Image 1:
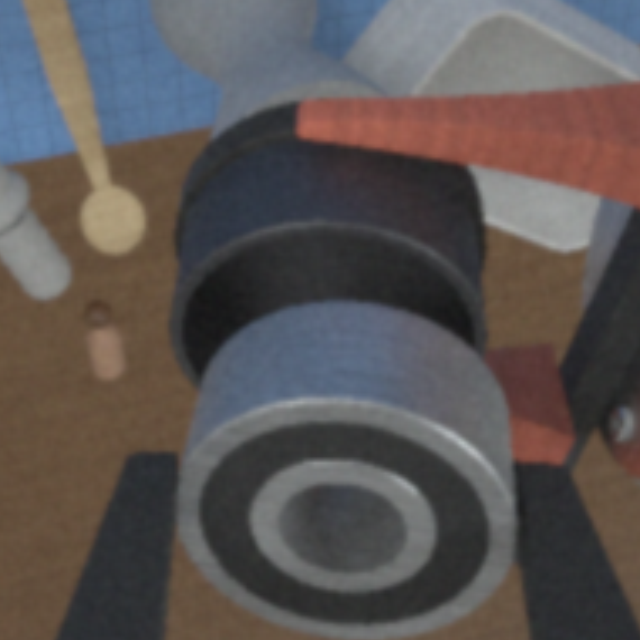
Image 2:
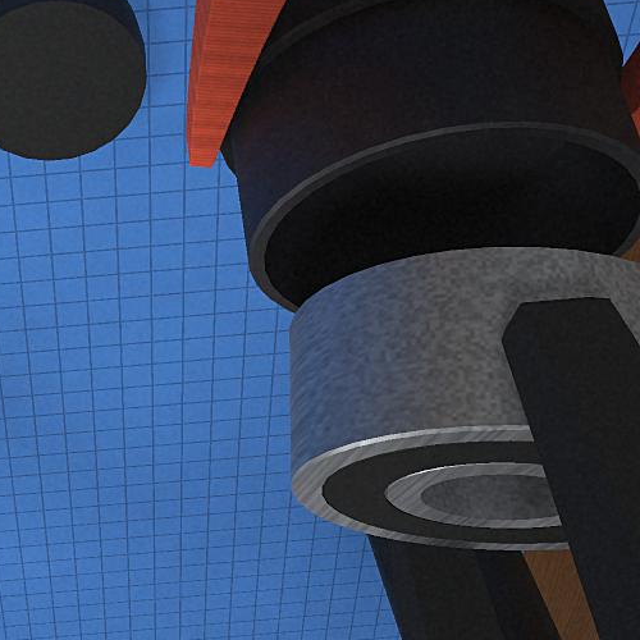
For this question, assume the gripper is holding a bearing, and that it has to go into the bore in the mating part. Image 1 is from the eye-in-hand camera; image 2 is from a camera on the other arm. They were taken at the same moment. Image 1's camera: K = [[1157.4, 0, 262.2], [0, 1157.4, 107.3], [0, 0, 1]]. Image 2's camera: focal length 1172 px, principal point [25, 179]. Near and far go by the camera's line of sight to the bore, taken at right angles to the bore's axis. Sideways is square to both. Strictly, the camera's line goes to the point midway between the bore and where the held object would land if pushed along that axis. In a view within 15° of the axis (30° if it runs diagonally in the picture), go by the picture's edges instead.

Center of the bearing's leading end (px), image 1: [351, 424]
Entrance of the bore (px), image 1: [326, 342]
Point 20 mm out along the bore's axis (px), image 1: [323, 468]
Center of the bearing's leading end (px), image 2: [487, 336]
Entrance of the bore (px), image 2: [446, 242]
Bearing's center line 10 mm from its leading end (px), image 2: [496, 433]
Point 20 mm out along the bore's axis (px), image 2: [490, 416]
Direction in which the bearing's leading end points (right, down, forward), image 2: [0.10, -0.86, 0.50]
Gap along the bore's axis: 12.9 mm
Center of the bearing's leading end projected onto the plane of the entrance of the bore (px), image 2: [458, 226]
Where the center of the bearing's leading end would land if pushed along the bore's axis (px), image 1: [351, 345]
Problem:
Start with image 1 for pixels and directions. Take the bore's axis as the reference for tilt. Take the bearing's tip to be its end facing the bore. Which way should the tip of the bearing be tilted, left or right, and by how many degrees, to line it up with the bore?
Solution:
Left, 3.6 degrees
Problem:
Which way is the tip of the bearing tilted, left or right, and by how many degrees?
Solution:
Right, 3.6 degrees
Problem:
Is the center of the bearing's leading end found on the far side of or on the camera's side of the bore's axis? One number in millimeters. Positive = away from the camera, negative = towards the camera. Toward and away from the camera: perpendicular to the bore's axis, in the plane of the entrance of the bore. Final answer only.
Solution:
0.5
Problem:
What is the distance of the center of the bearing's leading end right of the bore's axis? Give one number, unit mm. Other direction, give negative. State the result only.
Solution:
3.3
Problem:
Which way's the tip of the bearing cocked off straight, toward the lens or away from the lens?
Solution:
Away
